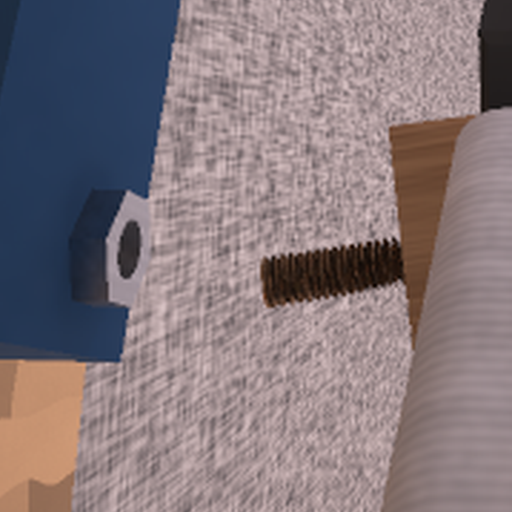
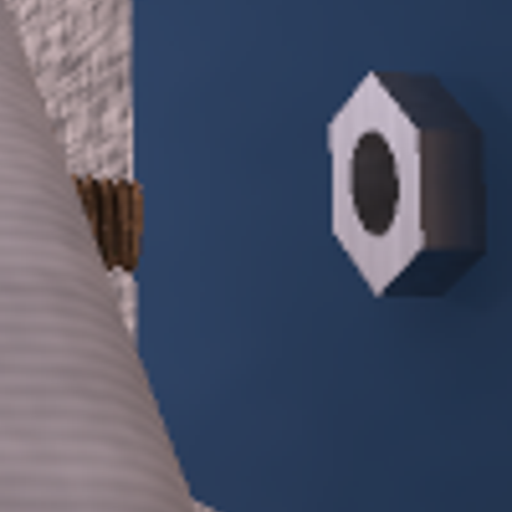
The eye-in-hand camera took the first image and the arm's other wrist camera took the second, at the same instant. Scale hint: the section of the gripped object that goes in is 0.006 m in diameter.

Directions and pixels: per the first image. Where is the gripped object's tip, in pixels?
(265, 282)
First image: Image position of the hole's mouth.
(129, 249)
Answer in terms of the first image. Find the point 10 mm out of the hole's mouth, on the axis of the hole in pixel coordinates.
(216, 251)
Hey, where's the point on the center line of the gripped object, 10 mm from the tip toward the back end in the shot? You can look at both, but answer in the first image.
(355, 268)
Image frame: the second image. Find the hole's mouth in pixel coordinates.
(374, 183)
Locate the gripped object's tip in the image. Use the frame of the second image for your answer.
(135, 227)
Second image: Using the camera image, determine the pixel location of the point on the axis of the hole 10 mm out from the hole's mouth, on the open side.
(220, 178)
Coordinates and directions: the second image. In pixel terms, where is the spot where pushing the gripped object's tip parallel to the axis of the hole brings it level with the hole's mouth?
(402, 235)
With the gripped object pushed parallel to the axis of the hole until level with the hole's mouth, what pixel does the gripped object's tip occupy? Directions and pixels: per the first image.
(114, 278)
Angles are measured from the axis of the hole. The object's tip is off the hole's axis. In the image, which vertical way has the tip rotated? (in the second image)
Down
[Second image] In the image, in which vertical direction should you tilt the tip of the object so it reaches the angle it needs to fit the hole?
Up
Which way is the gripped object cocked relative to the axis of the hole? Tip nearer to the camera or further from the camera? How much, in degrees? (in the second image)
nearer, 11 degrees
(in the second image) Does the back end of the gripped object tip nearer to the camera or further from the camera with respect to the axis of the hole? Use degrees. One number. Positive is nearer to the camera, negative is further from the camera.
-11
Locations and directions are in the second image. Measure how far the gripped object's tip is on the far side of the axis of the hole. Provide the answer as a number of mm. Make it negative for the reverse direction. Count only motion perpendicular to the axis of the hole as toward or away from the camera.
-3.5
